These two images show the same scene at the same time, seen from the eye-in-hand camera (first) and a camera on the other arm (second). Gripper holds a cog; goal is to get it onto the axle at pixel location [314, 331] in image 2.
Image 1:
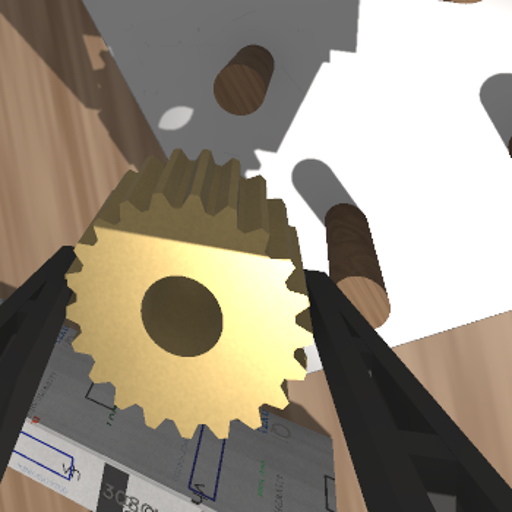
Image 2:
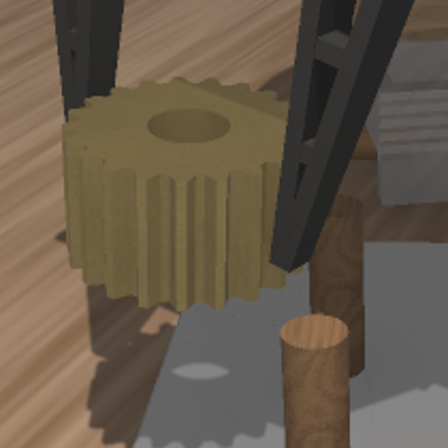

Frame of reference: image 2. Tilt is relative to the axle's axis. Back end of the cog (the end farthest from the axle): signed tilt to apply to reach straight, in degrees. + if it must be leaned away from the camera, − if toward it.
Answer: 4°
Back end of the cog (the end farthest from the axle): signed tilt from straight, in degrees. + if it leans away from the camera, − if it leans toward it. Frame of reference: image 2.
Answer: -4°
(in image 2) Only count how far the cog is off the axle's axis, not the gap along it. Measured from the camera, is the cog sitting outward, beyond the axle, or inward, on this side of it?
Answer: Outward
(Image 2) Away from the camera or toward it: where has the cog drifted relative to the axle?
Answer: Away from it
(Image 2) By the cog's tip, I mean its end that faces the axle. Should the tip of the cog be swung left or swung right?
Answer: It should be swung right.
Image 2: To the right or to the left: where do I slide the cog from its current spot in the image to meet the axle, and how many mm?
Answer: To the right, 20.0 mm
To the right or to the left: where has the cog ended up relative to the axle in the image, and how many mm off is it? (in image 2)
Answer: To the left, 20.0 mm
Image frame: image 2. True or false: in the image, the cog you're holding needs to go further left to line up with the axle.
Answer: False
